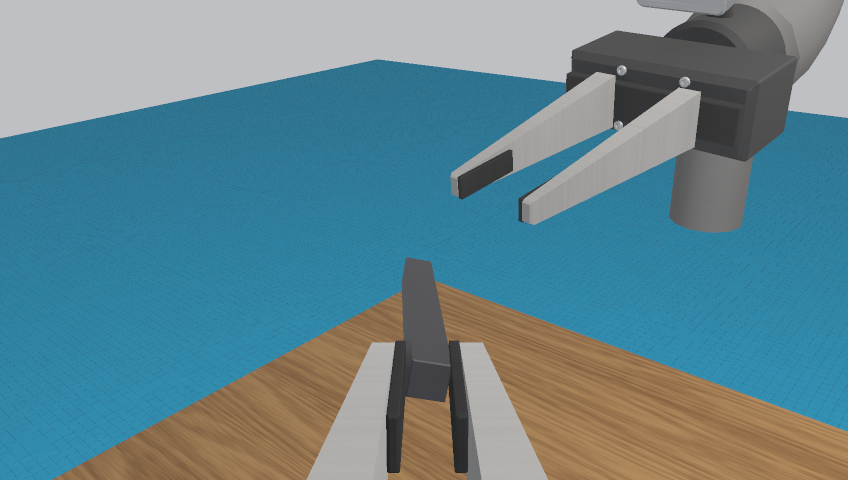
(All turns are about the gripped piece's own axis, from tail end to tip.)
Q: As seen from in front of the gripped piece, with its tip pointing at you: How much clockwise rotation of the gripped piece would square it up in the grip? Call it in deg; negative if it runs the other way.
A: 10
